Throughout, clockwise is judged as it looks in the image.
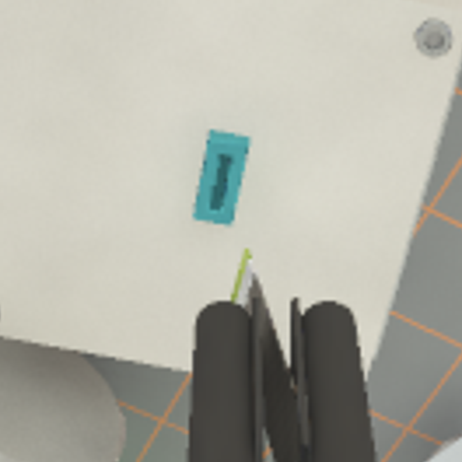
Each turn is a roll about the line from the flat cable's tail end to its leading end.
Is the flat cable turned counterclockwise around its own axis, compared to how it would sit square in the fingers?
No
